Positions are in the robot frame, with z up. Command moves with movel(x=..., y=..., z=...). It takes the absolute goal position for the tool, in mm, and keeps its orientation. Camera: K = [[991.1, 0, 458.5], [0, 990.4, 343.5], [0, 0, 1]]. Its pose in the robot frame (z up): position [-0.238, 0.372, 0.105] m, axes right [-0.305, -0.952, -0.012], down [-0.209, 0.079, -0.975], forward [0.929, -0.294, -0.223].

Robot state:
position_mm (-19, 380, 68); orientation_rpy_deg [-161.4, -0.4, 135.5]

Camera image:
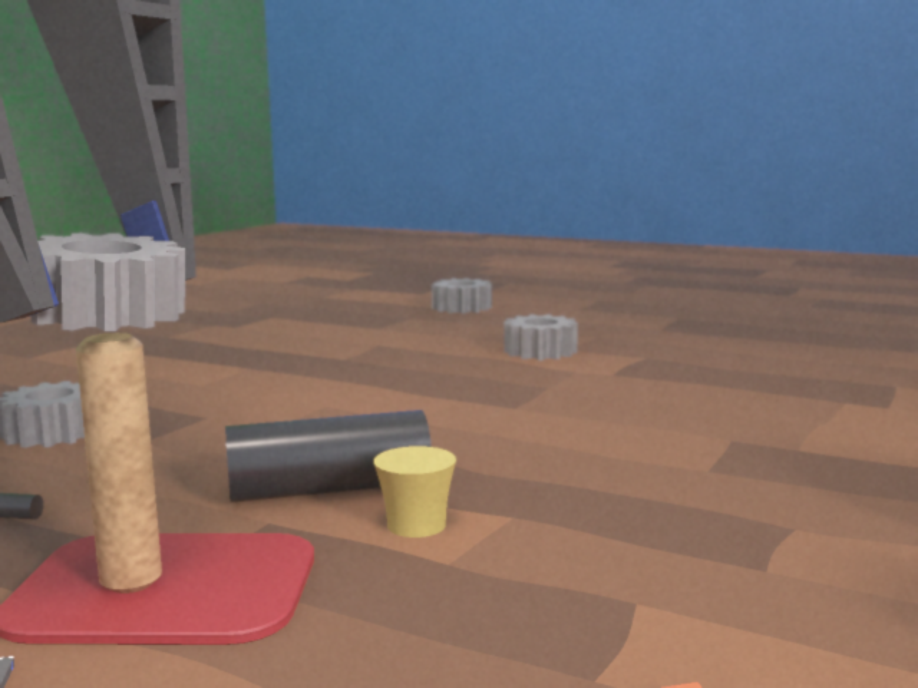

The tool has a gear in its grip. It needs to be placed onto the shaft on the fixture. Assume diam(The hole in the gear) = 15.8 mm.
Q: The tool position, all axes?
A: (-19, 380, 68)
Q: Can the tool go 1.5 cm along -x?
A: movel(x=-34, y=380, z=68)
